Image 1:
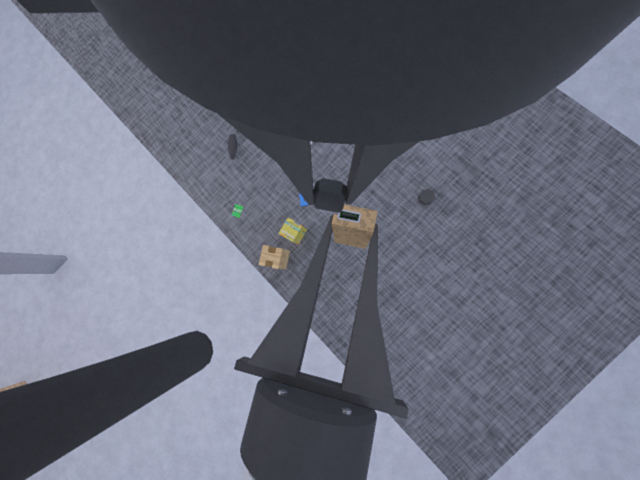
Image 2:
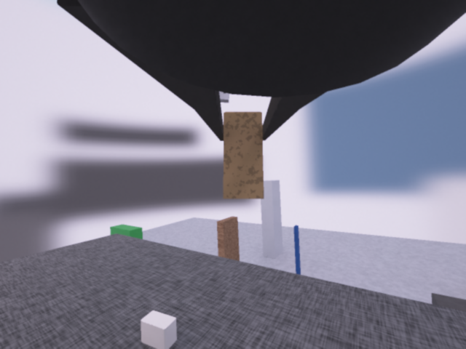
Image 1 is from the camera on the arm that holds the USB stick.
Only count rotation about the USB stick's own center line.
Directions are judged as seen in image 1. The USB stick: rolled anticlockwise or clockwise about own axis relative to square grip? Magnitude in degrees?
Clockwise, 12 degrees
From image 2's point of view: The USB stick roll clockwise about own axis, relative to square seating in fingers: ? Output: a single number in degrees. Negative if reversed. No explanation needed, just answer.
-12
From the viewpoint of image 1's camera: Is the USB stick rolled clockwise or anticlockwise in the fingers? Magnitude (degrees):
Clockwise, 12 degrees
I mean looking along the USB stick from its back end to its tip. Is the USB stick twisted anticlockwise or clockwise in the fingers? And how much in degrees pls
Clockwise, 12 degrees
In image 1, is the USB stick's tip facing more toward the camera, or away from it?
Away
